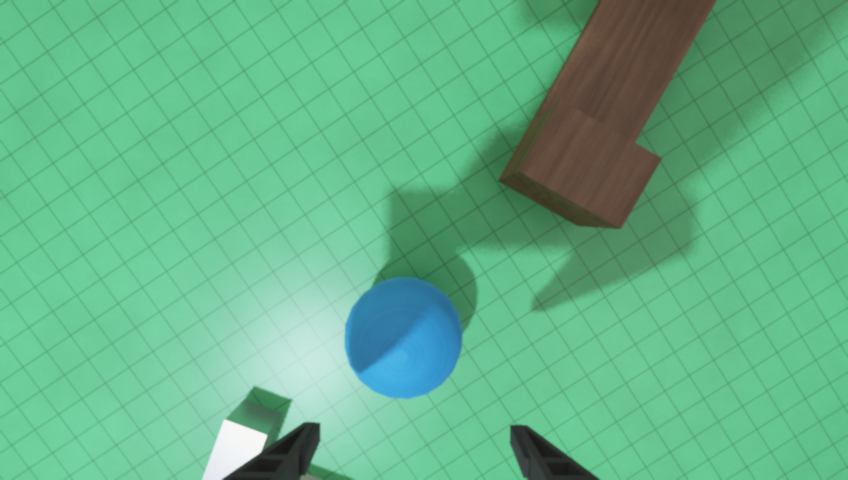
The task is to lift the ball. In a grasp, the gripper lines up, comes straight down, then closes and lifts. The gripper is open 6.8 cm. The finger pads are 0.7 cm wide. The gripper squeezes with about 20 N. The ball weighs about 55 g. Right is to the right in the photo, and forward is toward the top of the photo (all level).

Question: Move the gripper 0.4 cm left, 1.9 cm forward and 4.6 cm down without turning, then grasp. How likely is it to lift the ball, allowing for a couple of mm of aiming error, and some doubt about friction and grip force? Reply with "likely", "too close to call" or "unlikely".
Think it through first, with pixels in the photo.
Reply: Open fingertips: [334, 339] and [479, 341]
Their height above the table: 3.0 cm
Way in: clear.
The fingers overlap it by 2.5 cm from their tips.
Width at the pads: 5.4 cm
Once gripped, the pads press on it about 10° from head-on.
Weight: about 55 g
Center of mass: [403, 335], 0.2 cm horizontally from the middle of where it's gripped
The pads can hold that.
Answer: likely

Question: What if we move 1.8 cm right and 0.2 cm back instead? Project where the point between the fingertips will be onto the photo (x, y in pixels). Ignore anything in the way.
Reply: [465, 436]

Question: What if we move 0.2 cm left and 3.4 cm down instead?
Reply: [412, 390]

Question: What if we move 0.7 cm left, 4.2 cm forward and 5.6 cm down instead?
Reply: [401, 287]

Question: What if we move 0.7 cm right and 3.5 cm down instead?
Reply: [432, 390]

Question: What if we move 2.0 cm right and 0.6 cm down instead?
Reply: [469, 424]

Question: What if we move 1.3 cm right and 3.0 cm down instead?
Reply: [445, 395]

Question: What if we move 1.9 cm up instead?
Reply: [414, 465]

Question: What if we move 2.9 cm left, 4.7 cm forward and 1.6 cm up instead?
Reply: [322, 315]
